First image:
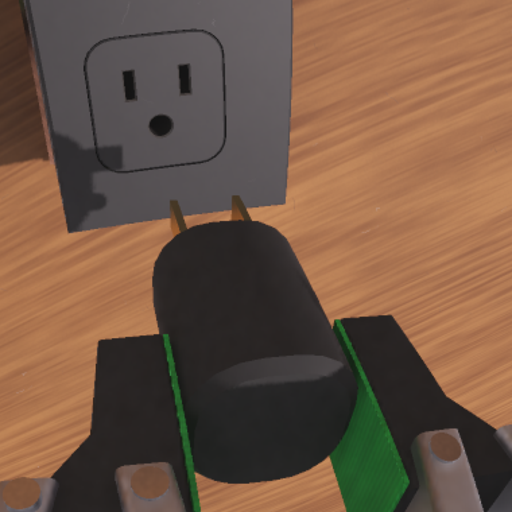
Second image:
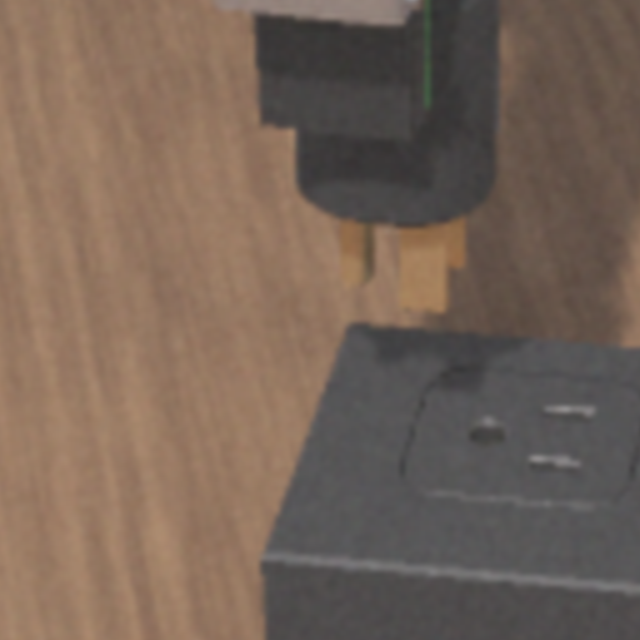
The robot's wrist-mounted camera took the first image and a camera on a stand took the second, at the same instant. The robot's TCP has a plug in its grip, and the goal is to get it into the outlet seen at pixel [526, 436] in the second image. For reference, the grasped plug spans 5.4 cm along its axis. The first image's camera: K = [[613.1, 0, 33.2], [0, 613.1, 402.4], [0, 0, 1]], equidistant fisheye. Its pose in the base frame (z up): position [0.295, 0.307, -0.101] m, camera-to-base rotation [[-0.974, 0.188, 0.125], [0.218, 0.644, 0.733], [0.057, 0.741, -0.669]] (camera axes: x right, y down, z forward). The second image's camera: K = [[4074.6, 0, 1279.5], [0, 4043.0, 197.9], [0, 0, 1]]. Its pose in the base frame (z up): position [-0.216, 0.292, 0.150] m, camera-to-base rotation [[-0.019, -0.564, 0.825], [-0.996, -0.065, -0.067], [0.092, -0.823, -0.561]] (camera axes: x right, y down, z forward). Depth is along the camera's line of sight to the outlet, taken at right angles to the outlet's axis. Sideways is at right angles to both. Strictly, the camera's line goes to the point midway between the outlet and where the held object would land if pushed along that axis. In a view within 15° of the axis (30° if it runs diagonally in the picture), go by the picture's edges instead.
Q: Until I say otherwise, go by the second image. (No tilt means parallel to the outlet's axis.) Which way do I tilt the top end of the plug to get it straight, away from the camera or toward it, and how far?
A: Toward the camera, 4 degrees
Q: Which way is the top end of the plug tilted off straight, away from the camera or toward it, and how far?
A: Away from the camera, 4 degrees
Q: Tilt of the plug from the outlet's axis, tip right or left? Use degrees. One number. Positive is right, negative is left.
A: -2
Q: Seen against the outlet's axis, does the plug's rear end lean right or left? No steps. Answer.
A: Right
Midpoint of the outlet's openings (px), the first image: (159, 103)
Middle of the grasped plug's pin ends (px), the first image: (204, 231)
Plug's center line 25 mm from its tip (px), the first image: (231, 307)
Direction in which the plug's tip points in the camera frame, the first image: [0.02, -0.74, 0.67]
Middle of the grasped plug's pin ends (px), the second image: (397, 283)
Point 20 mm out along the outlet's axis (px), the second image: (525, 329)
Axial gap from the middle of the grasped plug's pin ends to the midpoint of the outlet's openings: 28.0 mm
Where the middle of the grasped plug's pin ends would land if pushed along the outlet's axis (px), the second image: (403, 433)
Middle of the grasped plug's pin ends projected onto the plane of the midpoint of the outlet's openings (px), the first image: (172, 170)
